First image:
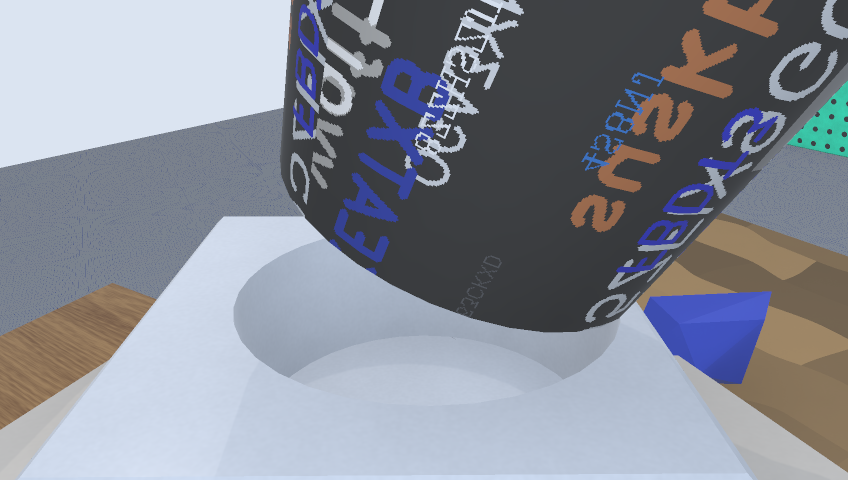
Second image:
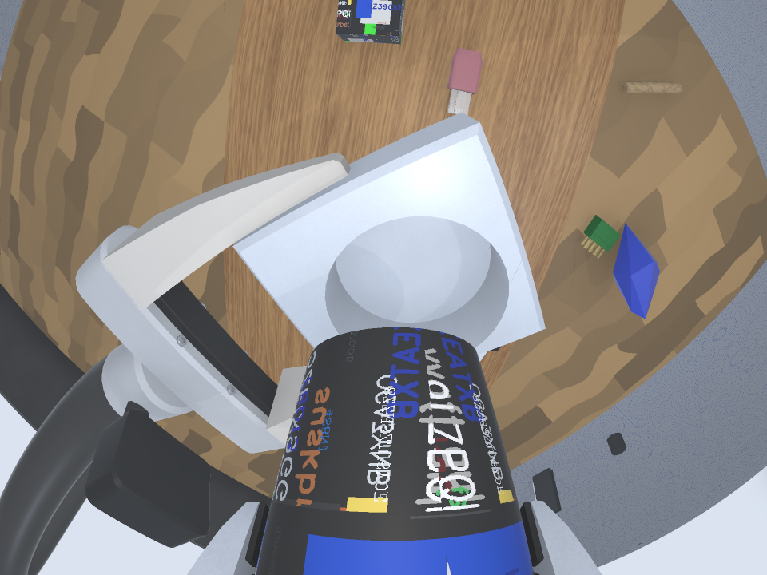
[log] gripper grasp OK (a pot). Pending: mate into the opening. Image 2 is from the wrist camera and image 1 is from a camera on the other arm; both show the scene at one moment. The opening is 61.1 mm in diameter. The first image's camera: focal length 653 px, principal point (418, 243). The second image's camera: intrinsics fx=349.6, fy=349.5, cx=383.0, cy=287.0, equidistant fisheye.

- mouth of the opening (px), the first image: (426, 291)
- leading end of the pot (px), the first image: (464, 204)
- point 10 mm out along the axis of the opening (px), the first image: (426, 234)
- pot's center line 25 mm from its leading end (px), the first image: (542, 27)
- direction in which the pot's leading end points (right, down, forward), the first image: [-0.33, 0.80, 0.50]
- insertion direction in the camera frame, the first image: [0.00, 0.92, 0.38]
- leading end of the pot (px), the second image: (393, 365)
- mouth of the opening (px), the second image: (418, 303)
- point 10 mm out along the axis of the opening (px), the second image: (420, 323)
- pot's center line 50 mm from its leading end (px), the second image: (394, 535)
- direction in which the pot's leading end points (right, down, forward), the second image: [0.01, -0.83, 0.56]
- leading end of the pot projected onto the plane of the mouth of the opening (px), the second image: (393, 325)
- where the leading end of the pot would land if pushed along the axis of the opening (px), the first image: (461, 326)
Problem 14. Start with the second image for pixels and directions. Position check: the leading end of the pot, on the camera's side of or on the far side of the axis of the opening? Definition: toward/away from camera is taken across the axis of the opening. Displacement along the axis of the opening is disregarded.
far side
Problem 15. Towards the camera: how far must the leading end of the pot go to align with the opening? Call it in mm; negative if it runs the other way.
8.9
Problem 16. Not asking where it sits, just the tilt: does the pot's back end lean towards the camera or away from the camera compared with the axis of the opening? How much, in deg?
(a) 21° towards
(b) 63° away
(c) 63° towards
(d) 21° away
d
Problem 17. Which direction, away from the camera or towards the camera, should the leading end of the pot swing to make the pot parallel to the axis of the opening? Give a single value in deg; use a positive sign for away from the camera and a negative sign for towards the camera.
21
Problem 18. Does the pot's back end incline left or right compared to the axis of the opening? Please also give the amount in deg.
left, 1°
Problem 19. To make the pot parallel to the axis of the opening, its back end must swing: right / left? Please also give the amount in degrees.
right, 1°
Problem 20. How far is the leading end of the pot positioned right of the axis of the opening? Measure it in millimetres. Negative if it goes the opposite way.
-8.6
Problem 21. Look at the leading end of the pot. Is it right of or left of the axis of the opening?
left
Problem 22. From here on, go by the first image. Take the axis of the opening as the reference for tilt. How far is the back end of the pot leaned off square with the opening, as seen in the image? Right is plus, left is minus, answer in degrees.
20°
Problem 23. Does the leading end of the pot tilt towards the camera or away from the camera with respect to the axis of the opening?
away
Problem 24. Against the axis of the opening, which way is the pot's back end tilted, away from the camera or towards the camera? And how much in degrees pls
towards, 8°
